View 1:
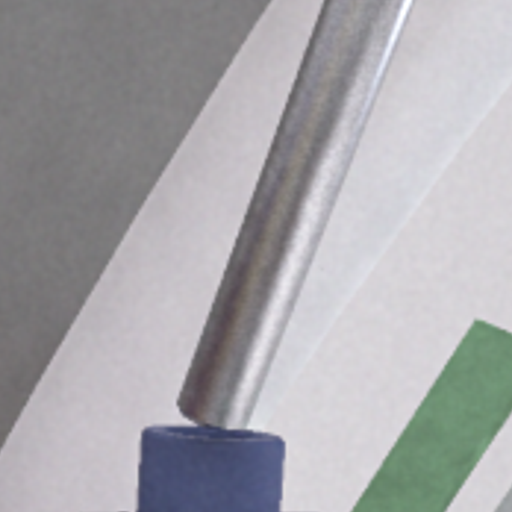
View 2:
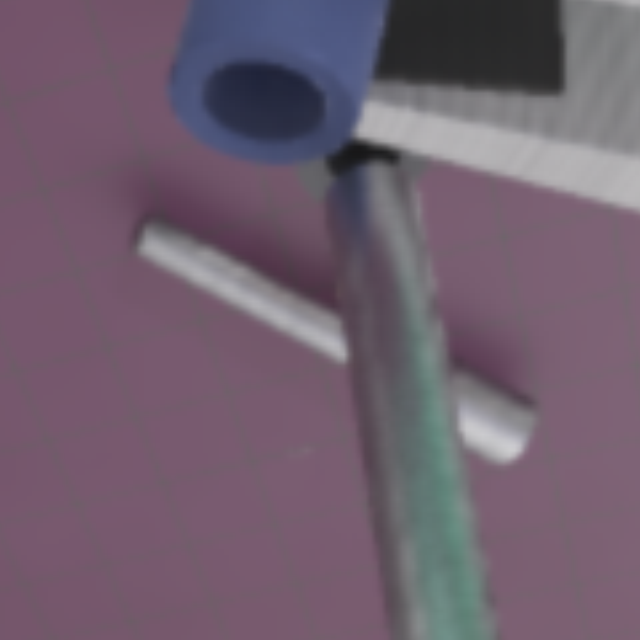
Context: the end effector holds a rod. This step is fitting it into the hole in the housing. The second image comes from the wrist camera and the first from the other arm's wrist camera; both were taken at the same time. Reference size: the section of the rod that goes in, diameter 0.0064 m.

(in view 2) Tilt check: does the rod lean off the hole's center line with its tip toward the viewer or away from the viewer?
away

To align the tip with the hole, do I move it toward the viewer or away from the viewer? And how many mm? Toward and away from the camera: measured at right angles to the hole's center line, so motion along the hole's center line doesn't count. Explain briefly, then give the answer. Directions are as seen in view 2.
View 2: tip at x=368, y=190, hole at x=261, y=107
View 1: tip at x=208, y=420, hole at x=212, y=432
Let g be the gap along the axis, d the offset away from view 2's camera, and s the offset to the right in view 2
s ≈ 8.4 mm
In view 2 it looks 3.9 mm out along the axis: 0.8 g + 0.6 d - 0.02 s = 3.9
In view 1 it looks -0.4 mm across the axis (right is positive): -0.91 d + 0.41 s = -0.4
Solving: g = 1.9 mm, d = 4.2 mm
Answer: 4.2 mm toward

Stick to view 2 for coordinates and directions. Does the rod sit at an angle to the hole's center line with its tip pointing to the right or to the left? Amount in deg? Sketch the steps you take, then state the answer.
Tip at x=368, y=190
30 mm back along its center line: x=429, y=548
If it were straight, that would be at x=282, y=575
The difference has a component of 131.5 px to the right
At about 16.21 px/mm, that's 131.5 / 16.21 = 8.1 mm
Its rear end leans asin(8.1 / 30) = 16° that way, so its tip points to the left
Answer: 16° left

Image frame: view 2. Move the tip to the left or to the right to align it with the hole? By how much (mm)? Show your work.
Tip at x=368, y=190, hole at x=261, y=107
Gap along the axis ≈ 2.0 mm
Pushed straight in, it lands at x=373, y=166
Its miss has a component of 122.6 px to the right
Scale that way ≈ 14.57 px/mm
Offset = 122.6 / 14.57 = 8.4 mm
Answer: 8.4 mm left
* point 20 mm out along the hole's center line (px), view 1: x=226, y=224
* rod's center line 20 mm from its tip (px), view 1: x=293, y=200
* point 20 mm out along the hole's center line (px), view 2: x=199, y=356
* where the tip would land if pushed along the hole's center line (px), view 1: x=207, y=443
